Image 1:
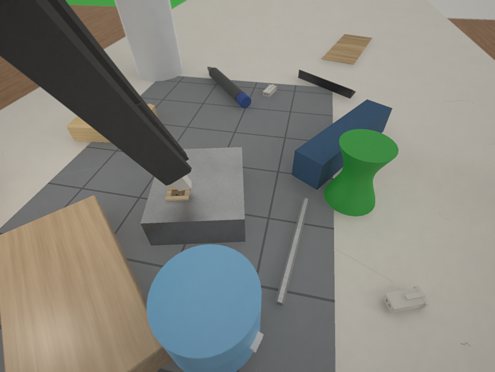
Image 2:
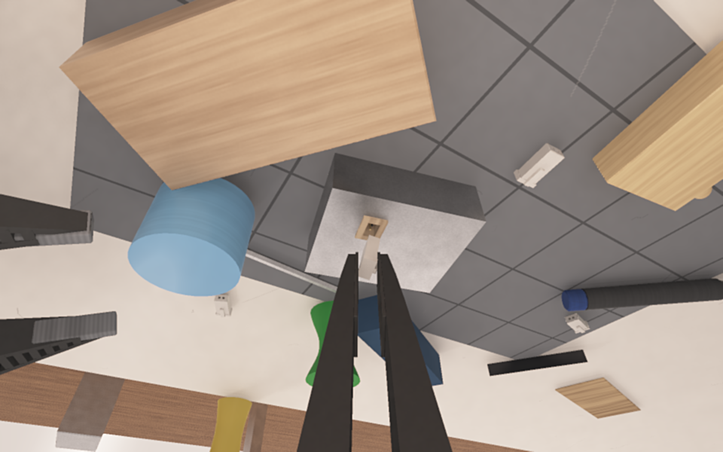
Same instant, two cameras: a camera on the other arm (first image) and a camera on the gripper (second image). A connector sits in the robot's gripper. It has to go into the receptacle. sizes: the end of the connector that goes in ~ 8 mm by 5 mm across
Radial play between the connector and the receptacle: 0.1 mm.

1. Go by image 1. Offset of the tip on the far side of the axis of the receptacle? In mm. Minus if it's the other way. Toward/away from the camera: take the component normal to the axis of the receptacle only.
0
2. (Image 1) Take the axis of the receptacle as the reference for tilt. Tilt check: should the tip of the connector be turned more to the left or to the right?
left
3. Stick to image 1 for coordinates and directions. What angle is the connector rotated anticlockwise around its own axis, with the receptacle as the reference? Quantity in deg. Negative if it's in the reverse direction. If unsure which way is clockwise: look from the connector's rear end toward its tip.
0
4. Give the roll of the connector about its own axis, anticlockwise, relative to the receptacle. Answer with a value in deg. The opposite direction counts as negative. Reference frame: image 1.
0
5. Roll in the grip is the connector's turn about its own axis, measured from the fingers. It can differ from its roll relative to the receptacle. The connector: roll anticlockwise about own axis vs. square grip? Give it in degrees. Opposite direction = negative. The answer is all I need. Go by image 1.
-18
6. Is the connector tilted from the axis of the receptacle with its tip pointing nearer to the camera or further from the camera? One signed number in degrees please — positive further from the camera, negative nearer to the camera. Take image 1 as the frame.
8
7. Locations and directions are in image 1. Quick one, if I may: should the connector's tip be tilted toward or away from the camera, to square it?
Toward
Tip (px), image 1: (185, 186)
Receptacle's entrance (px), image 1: (178, 192)
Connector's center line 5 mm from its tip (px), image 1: (181, 182)
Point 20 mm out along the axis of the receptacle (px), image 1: (170, 167)
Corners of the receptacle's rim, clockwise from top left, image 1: (171, 189), (185, 189), (184, 195), (170, 196)
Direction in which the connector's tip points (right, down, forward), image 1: [0.25, 0.51, 0.82]
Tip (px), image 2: (371, 243)
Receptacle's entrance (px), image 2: (371, 230)
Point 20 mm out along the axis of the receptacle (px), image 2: (372, 268)
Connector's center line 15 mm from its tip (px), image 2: (367, 264)
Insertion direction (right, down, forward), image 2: [0.00, -0.74, 0.67]
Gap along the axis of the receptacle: 3 mm
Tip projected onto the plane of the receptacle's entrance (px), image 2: (371, 238)
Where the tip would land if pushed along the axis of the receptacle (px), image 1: (186, 190)
